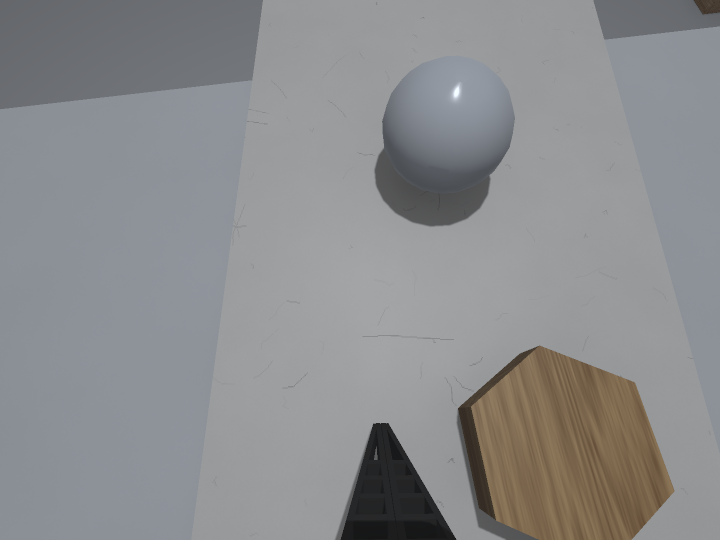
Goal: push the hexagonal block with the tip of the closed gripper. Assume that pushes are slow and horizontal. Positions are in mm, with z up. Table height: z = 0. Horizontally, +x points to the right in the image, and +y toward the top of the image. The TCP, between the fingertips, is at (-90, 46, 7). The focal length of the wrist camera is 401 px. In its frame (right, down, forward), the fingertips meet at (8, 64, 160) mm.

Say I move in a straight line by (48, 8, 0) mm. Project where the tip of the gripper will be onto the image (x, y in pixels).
(498, 409)

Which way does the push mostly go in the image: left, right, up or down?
right

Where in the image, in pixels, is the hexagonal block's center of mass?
(556, 445)

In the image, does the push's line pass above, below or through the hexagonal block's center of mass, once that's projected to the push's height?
Above it

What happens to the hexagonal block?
It slides, and turns clockwise by about 5° (seen from above).

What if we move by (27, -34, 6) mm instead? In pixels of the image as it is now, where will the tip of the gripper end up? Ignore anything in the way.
(459, 534)
